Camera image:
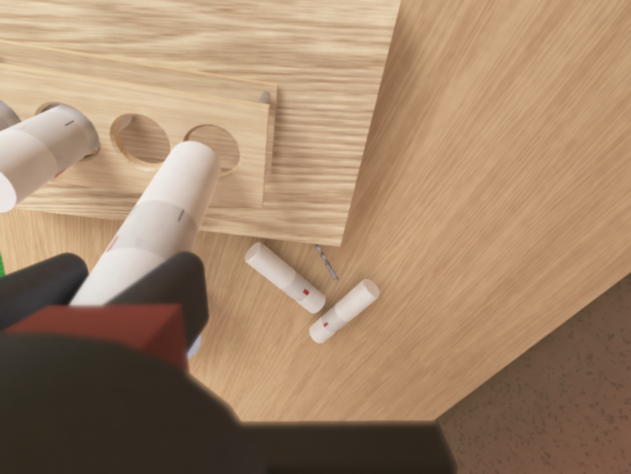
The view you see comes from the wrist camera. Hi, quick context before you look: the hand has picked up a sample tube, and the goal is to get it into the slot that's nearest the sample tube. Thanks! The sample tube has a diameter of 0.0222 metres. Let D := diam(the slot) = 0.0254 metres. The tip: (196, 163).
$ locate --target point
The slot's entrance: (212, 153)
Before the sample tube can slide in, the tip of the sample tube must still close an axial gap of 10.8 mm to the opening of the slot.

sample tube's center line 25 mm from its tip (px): (180, 194)
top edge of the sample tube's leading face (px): (191, 142)

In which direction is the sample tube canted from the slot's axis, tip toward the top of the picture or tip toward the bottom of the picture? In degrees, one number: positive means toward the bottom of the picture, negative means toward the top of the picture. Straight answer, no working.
-4
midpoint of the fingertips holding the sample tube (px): (133, 291)
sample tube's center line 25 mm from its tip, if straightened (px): (177, 190)

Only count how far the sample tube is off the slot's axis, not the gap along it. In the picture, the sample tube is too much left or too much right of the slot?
Too much left

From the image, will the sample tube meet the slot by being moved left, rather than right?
No
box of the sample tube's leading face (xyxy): [173, 142, 219, 182]

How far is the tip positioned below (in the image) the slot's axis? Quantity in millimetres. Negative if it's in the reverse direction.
0.1
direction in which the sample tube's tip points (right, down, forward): [-0.03, -0.65, 0.76]
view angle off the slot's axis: 28°
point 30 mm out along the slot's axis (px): (193, 183)

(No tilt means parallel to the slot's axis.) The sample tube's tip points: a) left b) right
a
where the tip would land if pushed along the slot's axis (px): (203, 153)
